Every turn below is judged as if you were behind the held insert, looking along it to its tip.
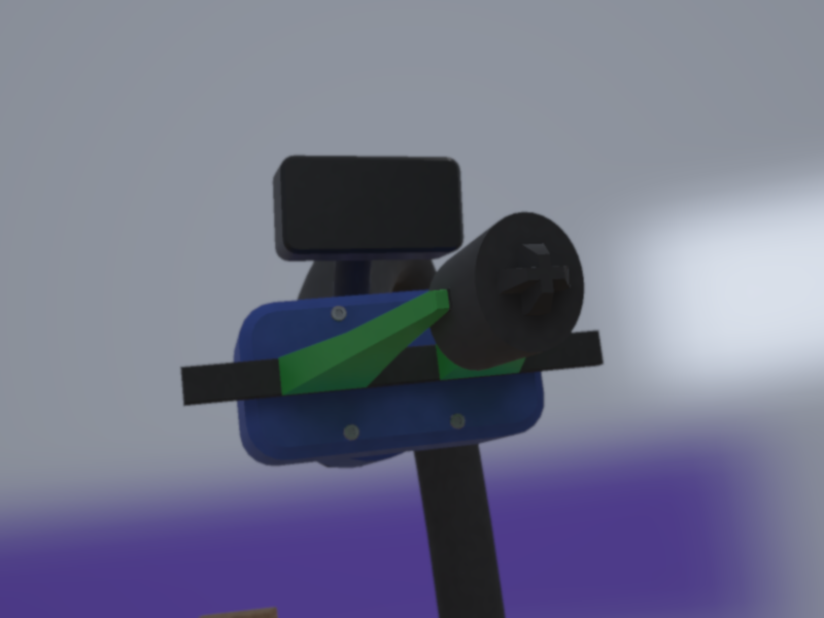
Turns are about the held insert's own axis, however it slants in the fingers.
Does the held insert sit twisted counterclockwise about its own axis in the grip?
yes

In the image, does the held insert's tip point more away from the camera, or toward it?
toward
